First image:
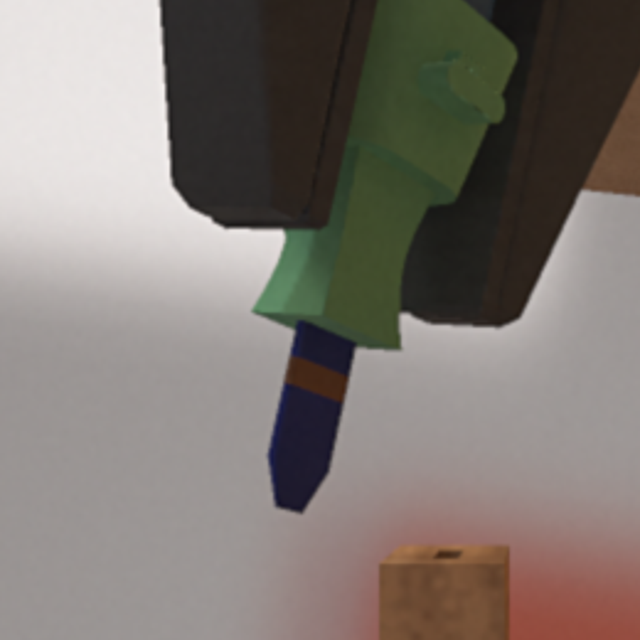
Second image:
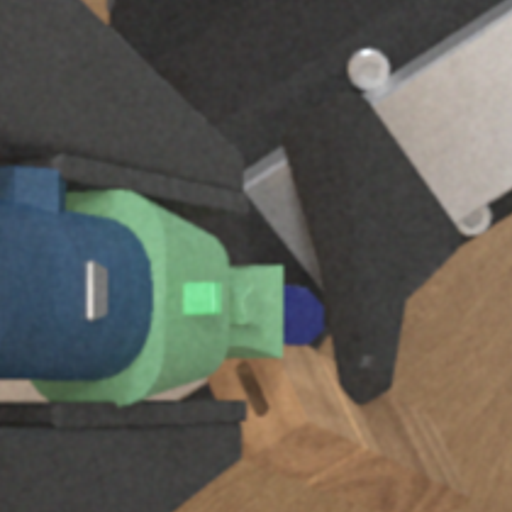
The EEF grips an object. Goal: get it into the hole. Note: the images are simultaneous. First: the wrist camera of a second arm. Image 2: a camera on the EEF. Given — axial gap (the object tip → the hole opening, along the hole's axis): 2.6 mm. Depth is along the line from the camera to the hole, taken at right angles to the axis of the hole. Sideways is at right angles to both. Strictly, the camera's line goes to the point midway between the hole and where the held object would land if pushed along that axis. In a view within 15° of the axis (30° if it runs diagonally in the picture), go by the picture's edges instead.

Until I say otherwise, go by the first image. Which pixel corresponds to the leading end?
[288, 510]
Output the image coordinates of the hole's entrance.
[448, 554]
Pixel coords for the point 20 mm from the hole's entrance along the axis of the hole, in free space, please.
[447, 208]
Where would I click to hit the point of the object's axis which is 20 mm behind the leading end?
[361, 179]
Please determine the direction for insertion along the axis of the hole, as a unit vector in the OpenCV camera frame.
[0.00, 1.00, 0.03]
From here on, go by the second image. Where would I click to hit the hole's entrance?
[252, 388]
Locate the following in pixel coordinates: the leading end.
[321, 318]
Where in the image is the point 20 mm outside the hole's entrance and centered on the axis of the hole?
[129, 329]
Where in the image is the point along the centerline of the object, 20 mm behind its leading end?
[181, 306]
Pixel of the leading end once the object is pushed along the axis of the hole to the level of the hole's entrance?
[333, 326]
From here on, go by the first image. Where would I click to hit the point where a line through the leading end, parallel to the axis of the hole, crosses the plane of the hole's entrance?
[289, 555]
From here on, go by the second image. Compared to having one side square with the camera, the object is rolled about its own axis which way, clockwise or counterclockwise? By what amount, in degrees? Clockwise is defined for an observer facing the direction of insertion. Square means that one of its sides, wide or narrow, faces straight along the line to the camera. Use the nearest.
5.3° counterclockwise
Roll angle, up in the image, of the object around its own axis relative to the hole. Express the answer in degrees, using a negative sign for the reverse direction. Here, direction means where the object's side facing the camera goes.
-32.7
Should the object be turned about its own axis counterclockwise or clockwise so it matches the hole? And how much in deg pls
32.7° counterclockwise
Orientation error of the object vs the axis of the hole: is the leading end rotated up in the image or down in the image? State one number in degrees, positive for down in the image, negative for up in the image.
-13.8
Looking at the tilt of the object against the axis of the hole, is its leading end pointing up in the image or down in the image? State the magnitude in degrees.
13.8° up
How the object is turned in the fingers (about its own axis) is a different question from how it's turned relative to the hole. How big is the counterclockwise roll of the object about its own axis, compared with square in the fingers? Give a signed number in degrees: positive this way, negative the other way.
0.0
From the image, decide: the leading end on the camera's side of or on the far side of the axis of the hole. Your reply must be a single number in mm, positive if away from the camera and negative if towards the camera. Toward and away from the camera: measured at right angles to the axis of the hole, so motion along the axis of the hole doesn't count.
-4.0
